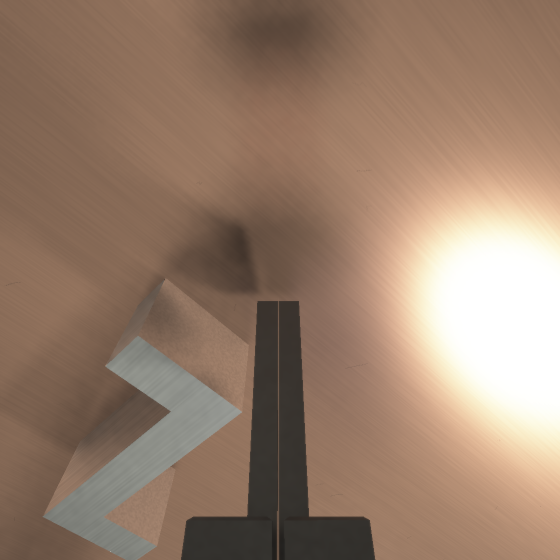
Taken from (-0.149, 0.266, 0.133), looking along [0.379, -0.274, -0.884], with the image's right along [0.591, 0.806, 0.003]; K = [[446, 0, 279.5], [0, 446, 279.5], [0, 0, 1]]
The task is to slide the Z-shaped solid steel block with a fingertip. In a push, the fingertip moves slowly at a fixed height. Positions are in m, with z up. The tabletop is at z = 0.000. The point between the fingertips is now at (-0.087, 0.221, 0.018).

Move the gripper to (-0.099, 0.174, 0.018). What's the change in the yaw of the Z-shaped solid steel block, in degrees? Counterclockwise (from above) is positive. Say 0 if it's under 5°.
15

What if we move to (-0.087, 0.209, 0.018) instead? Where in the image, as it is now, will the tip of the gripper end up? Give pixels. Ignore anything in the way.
(246, 343)
